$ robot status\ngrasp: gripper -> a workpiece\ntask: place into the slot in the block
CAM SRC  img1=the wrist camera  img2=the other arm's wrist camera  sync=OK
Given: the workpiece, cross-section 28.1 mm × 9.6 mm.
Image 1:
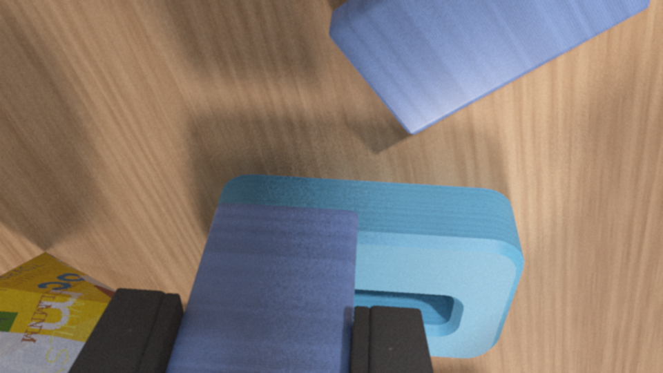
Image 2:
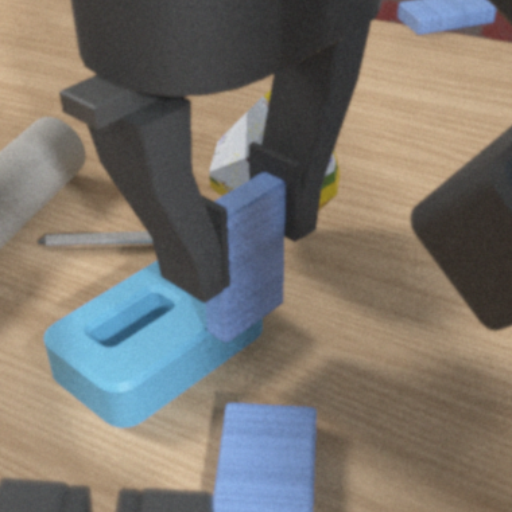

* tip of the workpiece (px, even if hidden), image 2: (246, 317)
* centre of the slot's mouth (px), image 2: (132, 314)
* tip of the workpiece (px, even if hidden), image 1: (288, 221)
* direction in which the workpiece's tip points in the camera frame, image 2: [0.06, 0.74, 0.67]
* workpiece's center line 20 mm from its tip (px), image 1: (274, 300)

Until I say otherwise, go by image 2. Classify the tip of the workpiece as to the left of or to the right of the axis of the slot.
right

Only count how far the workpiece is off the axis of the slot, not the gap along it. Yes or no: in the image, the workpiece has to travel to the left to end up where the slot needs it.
Yes
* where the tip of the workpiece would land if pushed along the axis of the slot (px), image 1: (289, 212)
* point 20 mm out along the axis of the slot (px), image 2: (125, 267)

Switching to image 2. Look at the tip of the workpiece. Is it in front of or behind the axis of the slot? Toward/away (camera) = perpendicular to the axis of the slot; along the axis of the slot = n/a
in front
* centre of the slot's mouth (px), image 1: (388, 313)
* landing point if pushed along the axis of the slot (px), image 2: (246, 322)
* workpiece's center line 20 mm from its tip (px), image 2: (244, 268)

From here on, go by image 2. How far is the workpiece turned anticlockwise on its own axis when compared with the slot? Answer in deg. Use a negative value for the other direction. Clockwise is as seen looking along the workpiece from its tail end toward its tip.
0

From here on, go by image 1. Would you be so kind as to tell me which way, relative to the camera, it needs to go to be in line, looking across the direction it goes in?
Away from the camera

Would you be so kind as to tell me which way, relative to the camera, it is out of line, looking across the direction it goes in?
Toward the camera
